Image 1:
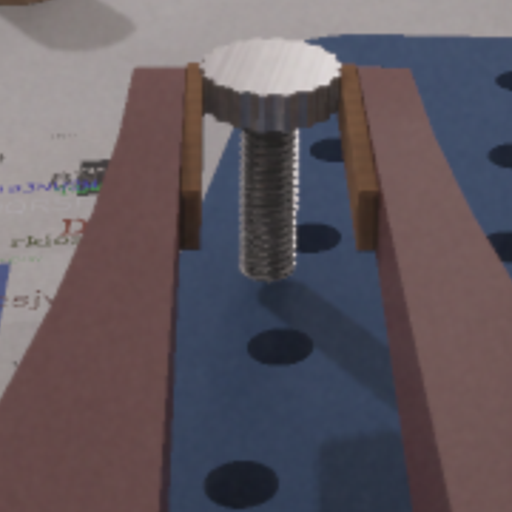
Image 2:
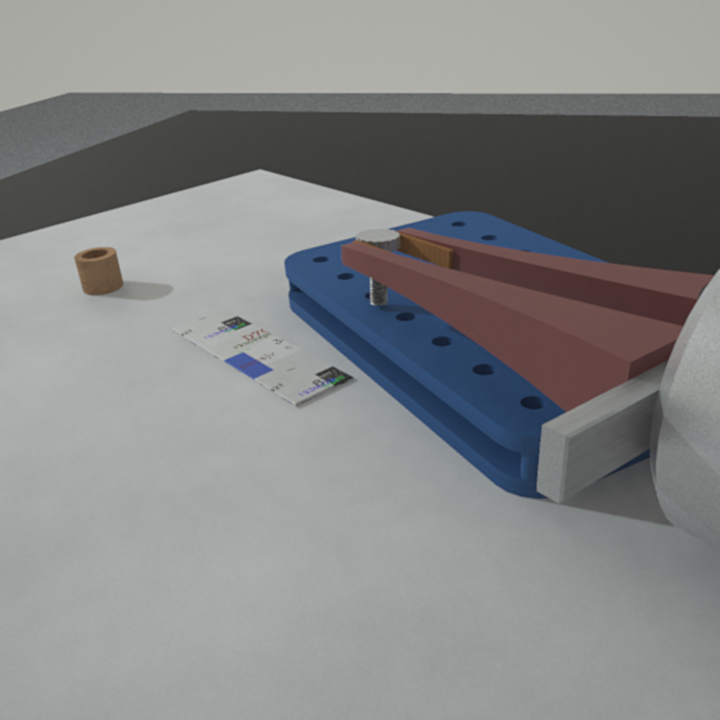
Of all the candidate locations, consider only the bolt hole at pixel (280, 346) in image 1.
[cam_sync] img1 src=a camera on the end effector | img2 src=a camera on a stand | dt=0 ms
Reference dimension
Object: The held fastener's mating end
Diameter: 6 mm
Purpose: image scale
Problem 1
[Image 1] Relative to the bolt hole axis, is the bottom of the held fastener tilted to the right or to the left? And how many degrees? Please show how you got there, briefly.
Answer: Bottom at (267, 269)
20 mm back along its center line: (270, 97)
If it were straight, that would be at (257, 97)
The difference has a component of 12.2 px to the right
At about 9.79 px/mm, that's 12.2 / 9.79 = 1.2 mm
Its top leans asin(1.2 / 20) = 3° that way, so its bottom points to the left
Answer: 3° left

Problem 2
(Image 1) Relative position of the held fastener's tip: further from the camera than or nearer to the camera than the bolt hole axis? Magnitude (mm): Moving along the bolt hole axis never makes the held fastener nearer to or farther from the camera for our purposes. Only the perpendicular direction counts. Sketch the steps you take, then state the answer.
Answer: Image 1: bottom at (267, 269), bolt hole at (280, 346)
Image 2: bottom at (379, 302), bolt hole at (405, 316)
Let g be the gap along the axis, d the offset away from image 1's camera, and s the offset to the right in image 1
s ≈ -0.9 mm
In image 1 it looks 8.0 mm out along the axis: 0.84 g + 0.54 d = 8.0
In image 2 it looks -8.7 mm across the axis (right is positive): -0.65 d + 0.76 s = -8.7
Solving: g = 1.6 mm, d = 12.3 mm
Answer: 12.3 mm further
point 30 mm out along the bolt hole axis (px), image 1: (265, 70)
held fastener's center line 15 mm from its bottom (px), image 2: (378, 260)
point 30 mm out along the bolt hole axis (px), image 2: (401, 228)
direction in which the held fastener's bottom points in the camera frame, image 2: [0.03, 0.90, 0.44]
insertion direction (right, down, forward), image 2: [0.07, 0.88, 0.48]
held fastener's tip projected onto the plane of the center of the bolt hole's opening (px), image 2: (379, 307)
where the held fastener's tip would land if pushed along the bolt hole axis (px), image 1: (268, 282)

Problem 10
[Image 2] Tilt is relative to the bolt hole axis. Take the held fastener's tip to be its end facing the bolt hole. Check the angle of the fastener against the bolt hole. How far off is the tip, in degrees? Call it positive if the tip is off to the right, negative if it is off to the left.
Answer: -3°

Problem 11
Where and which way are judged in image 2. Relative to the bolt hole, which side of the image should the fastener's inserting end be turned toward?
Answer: Right

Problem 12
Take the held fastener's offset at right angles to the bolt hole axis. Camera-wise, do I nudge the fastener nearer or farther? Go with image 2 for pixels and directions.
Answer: nearer

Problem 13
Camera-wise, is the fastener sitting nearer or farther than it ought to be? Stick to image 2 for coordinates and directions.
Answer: farther
